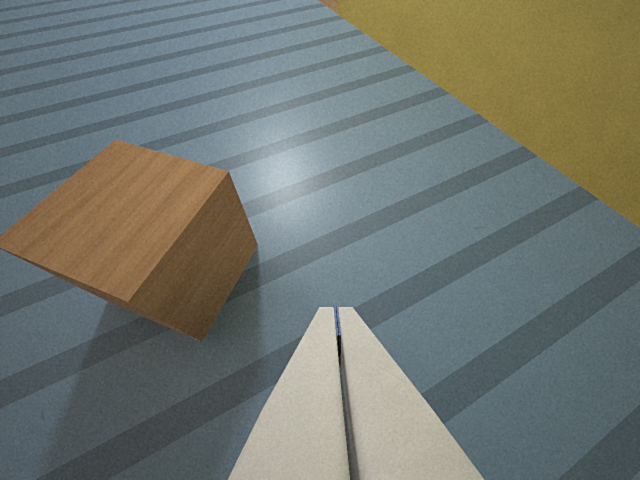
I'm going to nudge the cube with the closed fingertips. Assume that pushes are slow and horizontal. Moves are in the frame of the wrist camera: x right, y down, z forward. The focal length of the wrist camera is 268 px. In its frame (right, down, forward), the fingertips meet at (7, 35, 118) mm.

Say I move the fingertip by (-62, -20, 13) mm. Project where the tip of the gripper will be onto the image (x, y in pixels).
(208, 270)

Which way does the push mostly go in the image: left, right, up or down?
left

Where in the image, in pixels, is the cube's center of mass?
(160, 244)

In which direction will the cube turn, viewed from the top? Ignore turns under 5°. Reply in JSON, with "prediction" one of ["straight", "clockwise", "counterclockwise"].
{"prediction": "straight"}

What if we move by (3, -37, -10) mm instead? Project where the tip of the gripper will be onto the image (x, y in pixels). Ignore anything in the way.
(344, 234)
